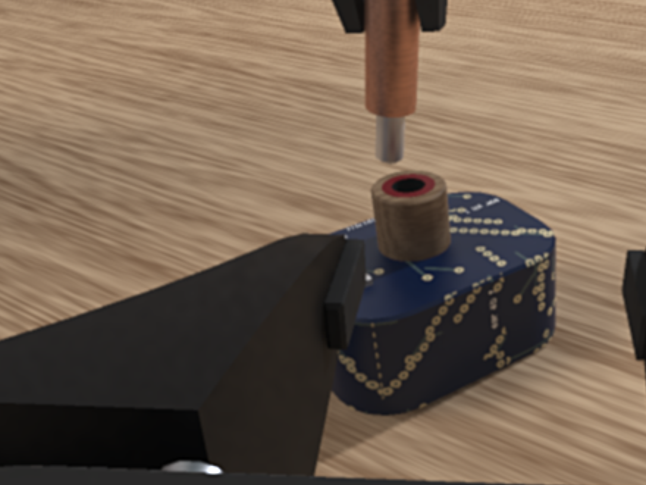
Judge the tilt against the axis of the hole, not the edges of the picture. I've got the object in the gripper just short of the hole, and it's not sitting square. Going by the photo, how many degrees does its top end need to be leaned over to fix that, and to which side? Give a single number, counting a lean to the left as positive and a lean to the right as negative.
7°
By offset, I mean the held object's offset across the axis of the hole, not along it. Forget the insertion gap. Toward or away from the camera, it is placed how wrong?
Too far away from the camera
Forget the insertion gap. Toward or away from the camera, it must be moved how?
Toward the camera
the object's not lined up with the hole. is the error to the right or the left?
to the left
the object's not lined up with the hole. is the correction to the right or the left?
to the right
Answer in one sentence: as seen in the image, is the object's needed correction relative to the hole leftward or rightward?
Its needed correction is rightward.
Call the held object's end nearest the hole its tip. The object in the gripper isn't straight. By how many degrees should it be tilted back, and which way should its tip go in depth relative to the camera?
4°, tip toward the camera
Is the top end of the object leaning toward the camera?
Yes
